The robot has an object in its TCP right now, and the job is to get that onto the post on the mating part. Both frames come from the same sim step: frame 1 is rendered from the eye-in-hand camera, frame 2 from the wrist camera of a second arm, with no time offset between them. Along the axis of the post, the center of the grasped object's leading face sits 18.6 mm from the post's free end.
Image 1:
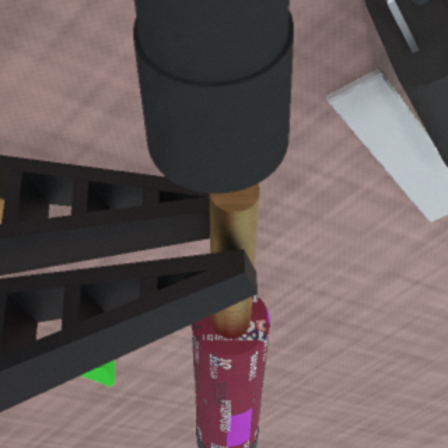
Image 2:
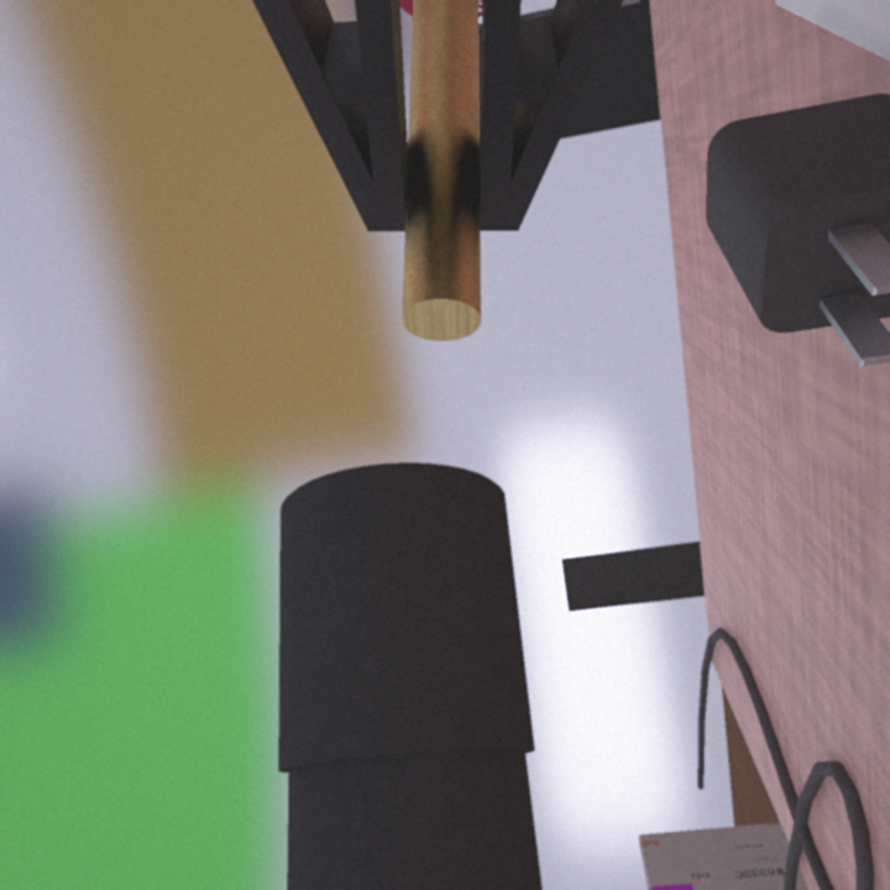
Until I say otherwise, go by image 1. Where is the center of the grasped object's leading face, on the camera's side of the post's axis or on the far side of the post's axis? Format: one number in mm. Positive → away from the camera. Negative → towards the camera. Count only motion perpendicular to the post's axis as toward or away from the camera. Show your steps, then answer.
Image 1: leading end at [217, 137], post at [234, 190]
Image 2: leading end at [394, 505], post at [441, 321]
Let g be the gap along the axis, d the offset away from image 1's camera, and s the offset to the right in image 1
s ≈ -2.4 mm
In image 1 it looks 6.5 mm out along the axis: 0.52 g + 0.86 d + 0.01 s = 6.5
In image 2 it looks 14.6 mm out along the axis: 0.85 g + 0.01 d + 0.52 s = 14.6
Solving: g = 18.7 mm, d = -3.7 mm
Answer: -3.7

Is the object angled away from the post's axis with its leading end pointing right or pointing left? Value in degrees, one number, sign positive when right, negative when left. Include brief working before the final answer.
Leading end at [217, 137]
20 mm back along its center line: [212, 21]
If it were straight, that would be at [218, 33]
The difference has a component of 5.5 px left
At about 9.16 px/mm, that's 5.5 / 9.16 = 0.6 mm
Its tail end leans asin(0.6 / 20) = 2° that way, so its leading end points right
Answer: +2

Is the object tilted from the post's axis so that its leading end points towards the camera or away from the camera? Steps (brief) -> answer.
Leading end at [217, 137]
20 mm back along its center line: [212, 21]
If it were straight, that would be at [218, 33]
The difference has a component of 12.0 px away from the camera
At about 6.88 px/mm, that's 12.0 / 6.88 = 1.7 mm
Its tail end leans asin(1.7 / 20) = 5° that way, so its leading end points towards the camera
Answer: towards
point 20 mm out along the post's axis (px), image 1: [237, 108]
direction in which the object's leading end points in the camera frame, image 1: [0.06, 0.68, 0.73]
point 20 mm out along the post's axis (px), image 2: [438, 531]
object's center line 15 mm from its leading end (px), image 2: [405, 700]
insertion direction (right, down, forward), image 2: [0.01, -0.92, 0.39]
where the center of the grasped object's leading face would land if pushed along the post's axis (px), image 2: [401, 306]
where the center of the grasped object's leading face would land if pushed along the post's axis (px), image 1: [217, 211]

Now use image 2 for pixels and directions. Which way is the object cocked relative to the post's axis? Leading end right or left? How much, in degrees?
5° left

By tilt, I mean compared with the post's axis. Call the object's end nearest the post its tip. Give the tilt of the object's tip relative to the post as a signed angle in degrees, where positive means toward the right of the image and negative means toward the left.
-5°

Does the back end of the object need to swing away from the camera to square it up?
Yes

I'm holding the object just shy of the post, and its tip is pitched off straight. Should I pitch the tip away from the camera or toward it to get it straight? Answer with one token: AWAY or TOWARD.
TOWARD
